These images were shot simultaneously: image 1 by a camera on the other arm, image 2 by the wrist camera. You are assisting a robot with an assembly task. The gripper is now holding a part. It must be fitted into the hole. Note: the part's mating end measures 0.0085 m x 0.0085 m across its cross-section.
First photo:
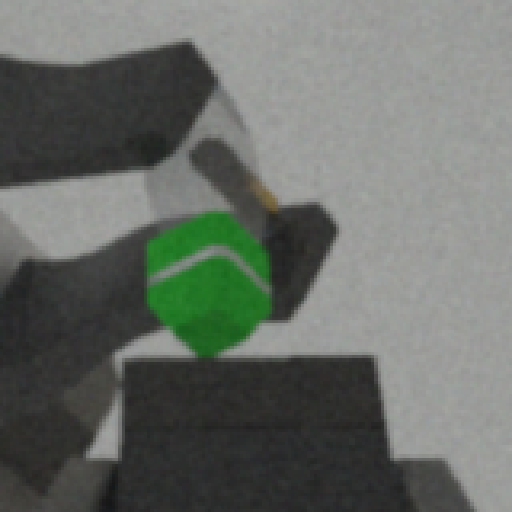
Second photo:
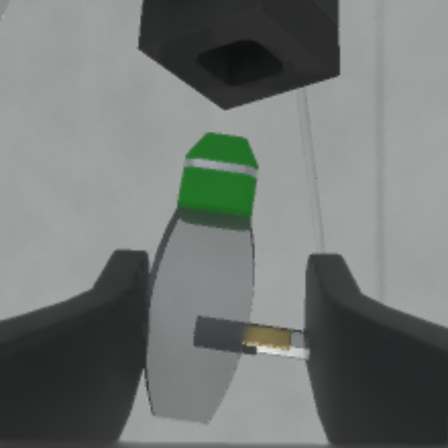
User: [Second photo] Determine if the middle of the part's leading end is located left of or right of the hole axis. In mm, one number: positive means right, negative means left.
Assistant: -1
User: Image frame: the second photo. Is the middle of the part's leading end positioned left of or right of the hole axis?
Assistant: Left
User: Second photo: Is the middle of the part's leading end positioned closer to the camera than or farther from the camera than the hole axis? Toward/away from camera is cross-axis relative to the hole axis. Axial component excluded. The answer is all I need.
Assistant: Closer
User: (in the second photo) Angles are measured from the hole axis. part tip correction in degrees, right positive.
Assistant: -6
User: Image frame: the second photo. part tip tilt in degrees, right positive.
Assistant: 6
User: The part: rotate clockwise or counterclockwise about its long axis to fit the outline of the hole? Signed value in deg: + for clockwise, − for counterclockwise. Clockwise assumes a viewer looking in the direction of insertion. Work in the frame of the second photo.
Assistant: -36
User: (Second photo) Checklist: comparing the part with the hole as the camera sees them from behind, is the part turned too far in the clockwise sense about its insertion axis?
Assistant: Yes
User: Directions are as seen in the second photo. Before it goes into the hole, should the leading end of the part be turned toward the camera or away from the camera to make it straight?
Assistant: away
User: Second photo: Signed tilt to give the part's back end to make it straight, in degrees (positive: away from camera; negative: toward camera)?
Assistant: -4°
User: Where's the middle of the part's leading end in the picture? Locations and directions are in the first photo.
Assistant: [210, 334]
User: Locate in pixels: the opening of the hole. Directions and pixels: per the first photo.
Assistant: [244, 439]
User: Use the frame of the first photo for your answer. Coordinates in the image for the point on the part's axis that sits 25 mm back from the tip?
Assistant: [202, 133]
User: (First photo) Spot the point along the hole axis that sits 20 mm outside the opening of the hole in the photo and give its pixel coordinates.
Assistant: [233, 274]
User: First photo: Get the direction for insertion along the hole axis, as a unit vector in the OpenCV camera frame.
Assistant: [0.05, 0.67, -0.74]
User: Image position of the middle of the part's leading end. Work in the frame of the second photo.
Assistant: [226, 142]
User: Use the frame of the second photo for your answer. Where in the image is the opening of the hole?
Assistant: [240, 64]
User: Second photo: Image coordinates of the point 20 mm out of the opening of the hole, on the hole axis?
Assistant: [235, 210]
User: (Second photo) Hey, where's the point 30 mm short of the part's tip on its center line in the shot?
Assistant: [184, 397]
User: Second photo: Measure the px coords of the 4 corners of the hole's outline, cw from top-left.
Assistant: [189, 58], [250, 37], [290, 71], [231, 89]
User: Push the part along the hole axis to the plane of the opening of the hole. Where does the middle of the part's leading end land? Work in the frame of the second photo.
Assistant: [230, 56]
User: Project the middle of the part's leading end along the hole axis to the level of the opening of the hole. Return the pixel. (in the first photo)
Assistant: [215, 440]
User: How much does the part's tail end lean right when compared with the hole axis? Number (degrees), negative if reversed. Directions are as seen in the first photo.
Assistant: 0
